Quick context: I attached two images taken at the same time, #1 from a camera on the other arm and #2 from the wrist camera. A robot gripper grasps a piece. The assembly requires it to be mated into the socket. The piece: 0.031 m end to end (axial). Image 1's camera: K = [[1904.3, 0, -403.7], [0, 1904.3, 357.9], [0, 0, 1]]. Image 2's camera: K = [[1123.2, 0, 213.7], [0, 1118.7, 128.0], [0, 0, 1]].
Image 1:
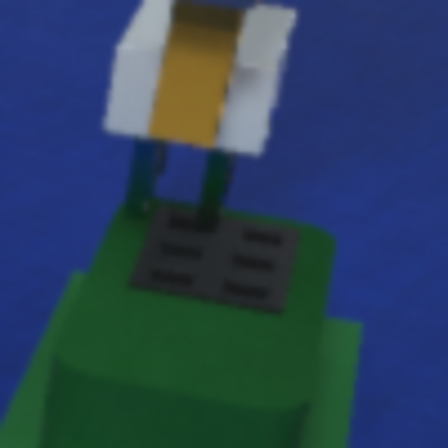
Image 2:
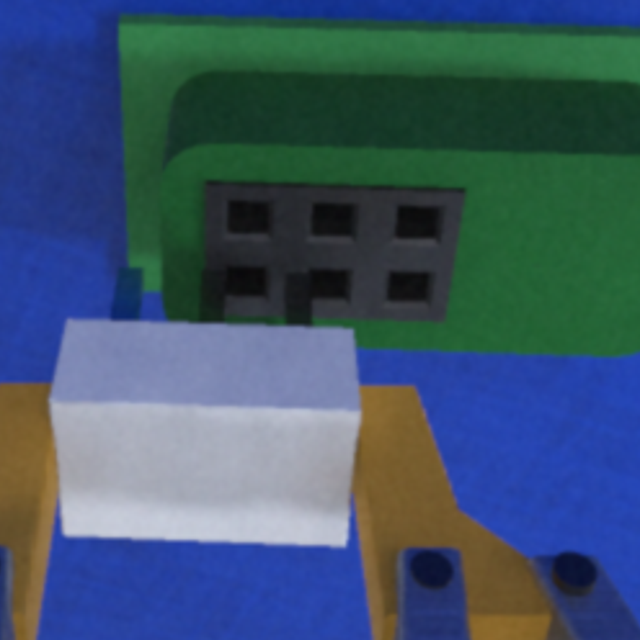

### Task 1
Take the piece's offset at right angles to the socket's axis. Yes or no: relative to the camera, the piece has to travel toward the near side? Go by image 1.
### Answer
Yes
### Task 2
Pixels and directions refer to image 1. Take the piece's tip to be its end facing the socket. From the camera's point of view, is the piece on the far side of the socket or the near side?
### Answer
The far side
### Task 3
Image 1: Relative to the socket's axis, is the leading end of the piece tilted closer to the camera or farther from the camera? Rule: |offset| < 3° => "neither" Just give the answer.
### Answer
neither
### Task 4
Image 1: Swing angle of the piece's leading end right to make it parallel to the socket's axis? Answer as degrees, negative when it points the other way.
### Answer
0
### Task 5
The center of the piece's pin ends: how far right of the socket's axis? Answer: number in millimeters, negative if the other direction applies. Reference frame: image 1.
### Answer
-8.0
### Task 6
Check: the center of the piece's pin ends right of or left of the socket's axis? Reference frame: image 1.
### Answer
Left
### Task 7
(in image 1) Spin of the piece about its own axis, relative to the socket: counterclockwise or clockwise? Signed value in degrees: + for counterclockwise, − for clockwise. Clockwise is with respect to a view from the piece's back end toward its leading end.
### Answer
0
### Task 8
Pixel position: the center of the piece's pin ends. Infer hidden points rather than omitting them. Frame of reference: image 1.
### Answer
[178, 197]
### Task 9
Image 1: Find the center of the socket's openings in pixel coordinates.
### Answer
[217, 254]
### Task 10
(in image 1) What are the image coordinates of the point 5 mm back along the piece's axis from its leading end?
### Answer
[183, 170]
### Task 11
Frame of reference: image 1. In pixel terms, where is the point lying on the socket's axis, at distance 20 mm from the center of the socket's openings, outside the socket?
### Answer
[239, 142]
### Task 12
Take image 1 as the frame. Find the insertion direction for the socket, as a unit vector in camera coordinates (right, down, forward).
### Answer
[-0.03, 0.89, 0.45]
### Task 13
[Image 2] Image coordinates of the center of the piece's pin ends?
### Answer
[213, 310]
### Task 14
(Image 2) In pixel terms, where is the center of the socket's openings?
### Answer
[329, 256]
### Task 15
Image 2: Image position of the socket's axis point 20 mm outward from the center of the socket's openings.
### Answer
[336, 353]
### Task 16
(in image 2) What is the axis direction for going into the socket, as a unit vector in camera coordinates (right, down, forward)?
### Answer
[0.04, -0.54, 0.84]
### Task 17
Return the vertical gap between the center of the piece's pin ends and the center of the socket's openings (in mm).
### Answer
2.7 mm
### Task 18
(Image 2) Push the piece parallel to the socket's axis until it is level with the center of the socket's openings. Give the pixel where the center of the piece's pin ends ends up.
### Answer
[214, 298]
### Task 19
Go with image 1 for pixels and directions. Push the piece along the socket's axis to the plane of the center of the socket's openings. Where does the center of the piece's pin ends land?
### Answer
[176, 211]
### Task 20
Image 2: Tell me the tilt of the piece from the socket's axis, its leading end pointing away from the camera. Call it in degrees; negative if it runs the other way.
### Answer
0
